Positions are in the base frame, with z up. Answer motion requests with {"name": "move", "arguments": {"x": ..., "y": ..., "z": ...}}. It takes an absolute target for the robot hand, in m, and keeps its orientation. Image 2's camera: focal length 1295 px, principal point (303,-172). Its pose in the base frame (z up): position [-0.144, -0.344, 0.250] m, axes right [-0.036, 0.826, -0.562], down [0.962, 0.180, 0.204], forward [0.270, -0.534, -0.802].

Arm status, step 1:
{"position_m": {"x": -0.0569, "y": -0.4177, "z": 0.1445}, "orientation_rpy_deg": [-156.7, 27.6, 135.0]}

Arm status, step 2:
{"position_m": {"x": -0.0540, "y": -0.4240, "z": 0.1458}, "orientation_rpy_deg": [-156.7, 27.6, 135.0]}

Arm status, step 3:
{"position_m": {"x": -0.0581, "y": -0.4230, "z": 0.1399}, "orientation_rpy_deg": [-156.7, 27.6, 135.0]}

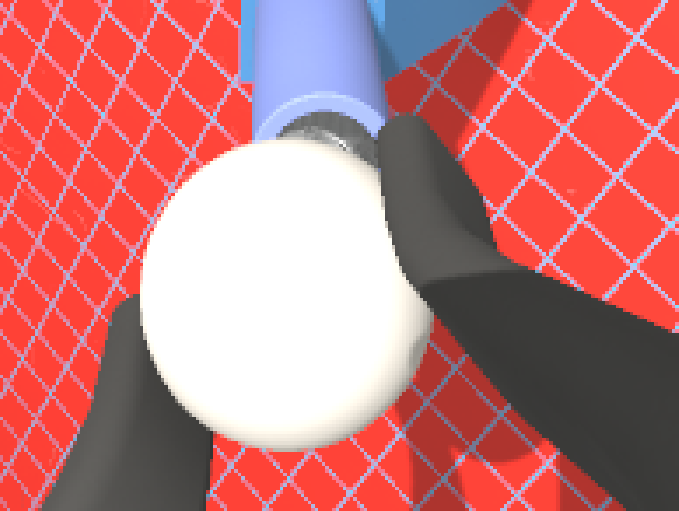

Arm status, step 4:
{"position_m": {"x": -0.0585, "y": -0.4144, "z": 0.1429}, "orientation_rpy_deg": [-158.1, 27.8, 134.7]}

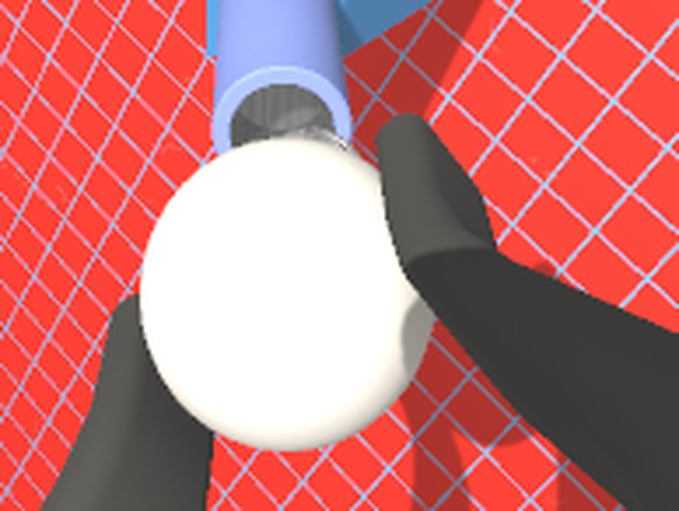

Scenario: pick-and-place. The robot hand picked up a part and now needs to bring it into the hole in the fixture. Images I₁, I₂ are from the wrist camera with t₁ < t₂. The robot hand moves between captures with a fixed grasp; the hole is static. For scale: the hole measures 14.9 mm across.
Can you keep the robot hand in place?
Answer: {"name": "move", "arguments": {"x": -0.0585, "y": -0.4144, "z": 0.1429}}
